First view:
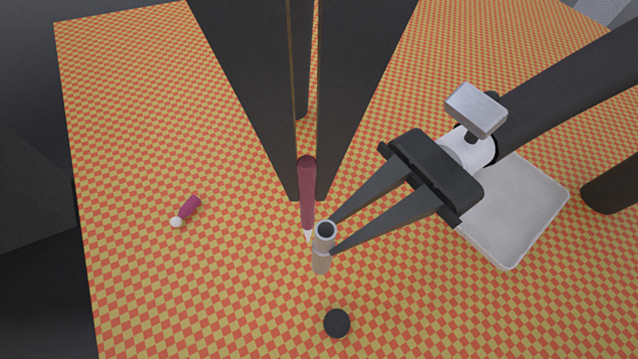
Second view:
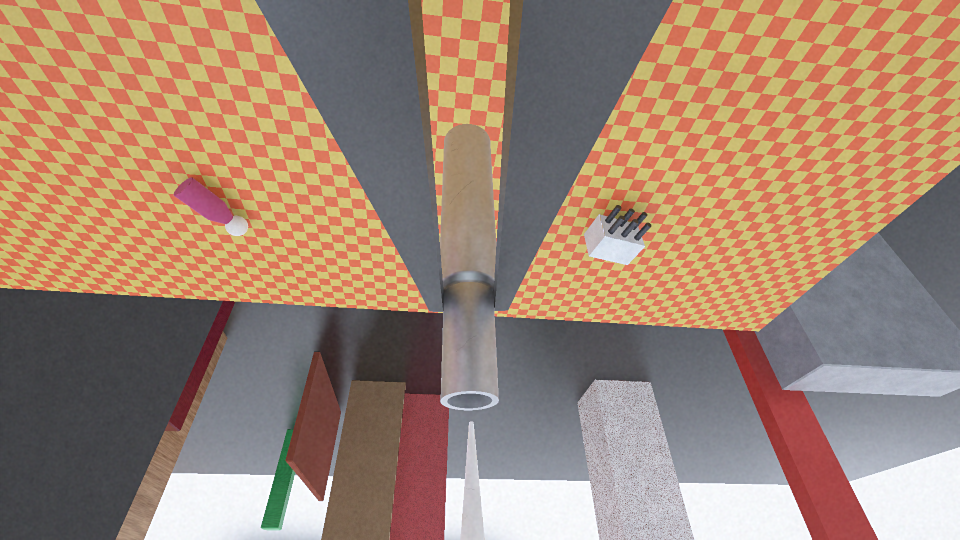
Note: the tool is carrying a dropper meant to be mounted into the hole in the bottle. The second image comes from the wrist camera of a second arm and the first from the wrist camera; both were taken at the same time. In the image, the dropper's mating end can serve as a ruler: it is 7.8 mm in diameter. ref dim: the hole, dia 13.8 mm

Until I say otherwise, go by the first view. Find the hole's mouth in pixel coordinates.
(325, 229)
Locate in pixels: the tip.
(308, 241)
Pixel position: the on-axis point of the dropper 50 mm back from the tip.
(307, 217)
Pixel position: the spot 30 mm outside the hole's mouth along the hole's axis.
(327, 215)
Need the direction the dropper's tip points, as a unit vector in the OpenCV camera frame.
[-0.03, 0.49, 0.87]
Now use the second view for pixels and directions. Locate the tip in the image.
(471, 422)
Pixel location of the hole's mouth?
(469, 401)
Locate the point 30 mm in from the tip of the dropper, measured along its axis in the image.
(472, 525)
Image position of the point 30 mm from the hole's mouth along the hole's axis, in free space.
(470, 513)
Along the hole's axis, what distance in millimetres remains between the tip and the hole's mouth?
1 mm
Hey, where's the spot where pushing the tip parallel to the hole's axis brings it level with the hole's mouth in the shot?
(471, 418)
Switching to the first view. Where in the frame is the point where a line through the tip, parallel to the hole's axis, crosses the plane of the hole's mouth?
(308, 242)
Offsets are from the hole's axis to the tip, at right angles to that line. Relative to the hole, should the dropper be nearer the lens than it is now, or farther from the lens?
Farther
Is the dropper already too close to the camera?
Yes
